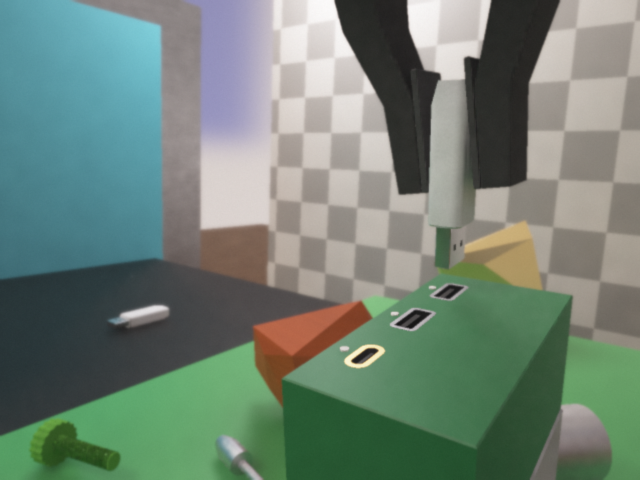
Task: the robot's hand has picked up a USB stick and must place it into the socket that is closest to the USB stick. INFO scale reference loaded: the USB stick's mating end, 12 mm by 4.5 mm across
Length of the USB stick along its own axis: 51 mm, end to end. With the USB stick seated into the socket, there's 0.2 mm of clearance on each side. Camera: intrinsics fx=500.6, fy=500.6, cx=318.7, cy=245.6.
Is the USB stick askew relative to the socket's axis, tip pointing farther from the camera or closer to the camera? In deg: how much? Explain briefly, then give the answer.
If it were straight, the USB stick would be seen about 74° from end-on
It's seen about 73° from end-on
Its rear end leans 74 - 73 = 1° closer to the camera, so its tip points farther from the camera
Answer: Farther, 1°

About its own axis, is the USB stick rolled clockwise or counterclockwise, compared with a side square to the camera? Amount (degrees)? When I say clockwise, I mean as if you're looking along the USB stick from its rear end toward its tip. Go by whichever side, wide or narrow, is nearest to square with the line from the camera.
Clockwise, 21°

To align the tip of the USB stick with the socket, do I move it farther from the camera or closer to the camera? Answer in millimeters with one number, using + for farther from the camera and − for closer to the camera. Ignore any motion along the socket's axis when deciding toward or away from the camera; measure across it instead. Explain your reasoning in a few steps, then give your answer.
Tip at (449, 263), socket at (449, 291)
Gap along the axis ≈ 7.7 mm
Pushed straight in, it lands at (448, 288)
Its miss has a component of 3.4 px farther from the camera
Scale that way ≈ 1.12 px/mm
Offset = 3.4 / 1.12 = 3.0 mm
Answer: -3.0

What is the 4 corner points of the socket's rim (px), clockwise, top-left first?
(432, 296), (449, 284), (465, 287), (449, 299)

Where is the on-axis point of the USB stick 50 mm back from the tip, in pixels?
(457, 83)

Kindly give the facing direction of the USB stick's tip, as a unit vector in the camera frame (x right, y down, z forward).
[0.03, 0.96, 0.27]

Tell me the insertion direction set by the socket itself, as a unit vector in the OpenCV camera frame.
[0.02, 0.97, 0.25]

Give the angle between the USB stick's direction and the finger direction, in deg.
8°
